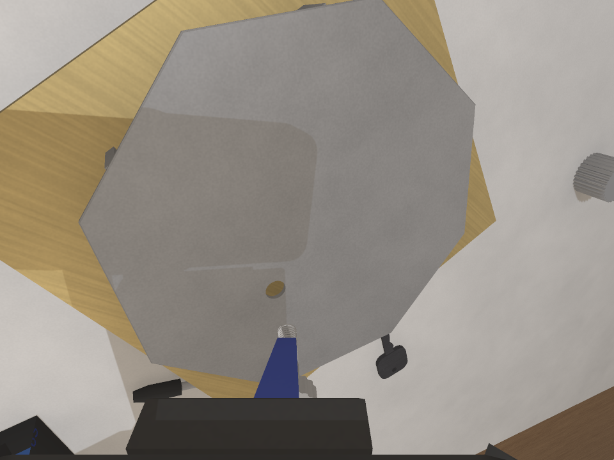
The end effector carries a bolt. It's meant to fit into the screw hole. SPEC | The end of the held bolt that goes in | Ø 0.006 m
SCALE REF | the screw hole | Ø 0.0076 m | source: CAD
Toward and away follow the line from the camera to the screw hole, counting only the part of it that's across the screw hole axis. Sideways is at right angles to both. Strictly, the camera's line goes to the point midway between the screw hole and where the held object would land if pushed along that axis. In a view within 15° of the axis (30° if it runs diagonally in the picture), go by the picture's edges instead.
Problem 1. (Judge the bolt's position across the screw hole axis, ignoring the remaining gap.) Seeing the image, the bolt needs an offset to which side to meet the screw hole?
The right
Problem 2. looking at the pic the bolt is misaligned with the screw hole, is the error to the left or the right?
to the left
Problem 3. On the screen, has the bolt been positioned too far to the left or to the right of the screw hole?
It has been positioned too far to the left.
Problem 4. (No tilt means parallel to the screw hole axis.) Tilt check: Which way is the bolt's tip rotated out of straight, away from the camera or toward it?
The tip is rotated 8.7° away from the camera.
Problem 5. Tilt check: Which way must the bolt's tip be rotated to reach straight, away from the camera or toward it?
The tip must be rotated 8.7° toward the camera.
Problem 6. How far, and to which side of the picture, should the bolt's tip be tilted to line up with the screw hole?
18.7° to the left
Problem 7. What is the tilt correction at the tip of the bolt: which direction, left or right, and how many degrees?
Left, 18.7°
